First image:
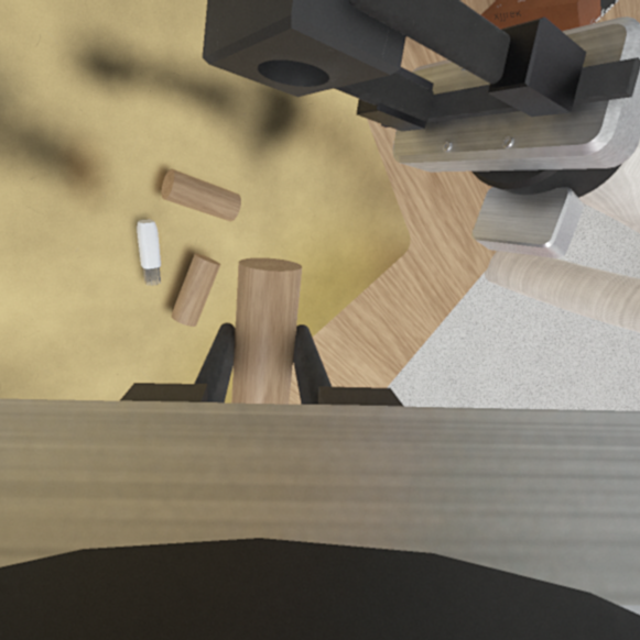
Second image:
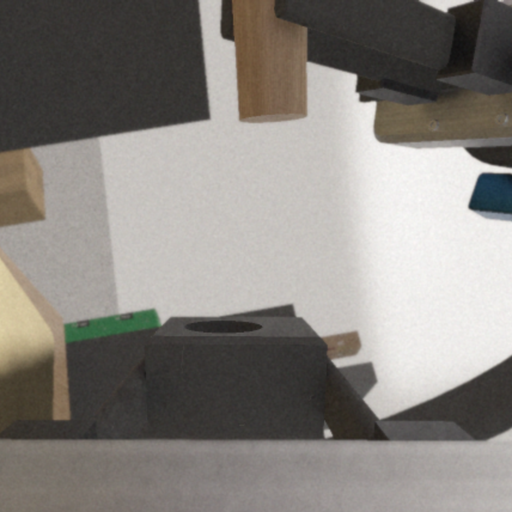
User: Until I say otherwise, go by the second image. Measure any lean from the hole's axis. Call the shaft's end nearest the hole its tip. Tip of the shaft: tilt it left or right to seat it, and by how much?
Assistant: Left by 4°
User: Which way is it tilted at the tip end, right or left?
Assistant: right
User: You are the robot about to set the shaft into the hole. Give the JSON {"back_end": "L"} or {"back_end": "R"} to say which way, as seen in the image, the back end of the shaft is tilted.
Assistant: {"back_end": "L"}
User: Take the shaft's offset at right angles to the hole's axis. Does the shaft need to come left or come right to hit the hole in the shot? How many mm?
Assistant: Left, 16.3 mm
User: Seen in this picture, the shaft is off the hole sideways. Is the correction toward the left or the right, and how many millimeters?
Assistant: Toward the left, 16.3 mm
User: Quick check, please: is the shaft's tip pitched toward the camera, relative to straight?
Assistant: No
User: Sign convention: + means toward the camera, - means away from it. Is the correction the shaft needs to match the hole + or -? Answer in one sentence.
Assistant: The correction is +.
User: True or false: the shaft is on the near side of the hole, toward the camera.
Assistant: False
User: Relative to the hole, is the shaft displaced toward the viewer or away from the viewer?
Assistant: Away from the viewer
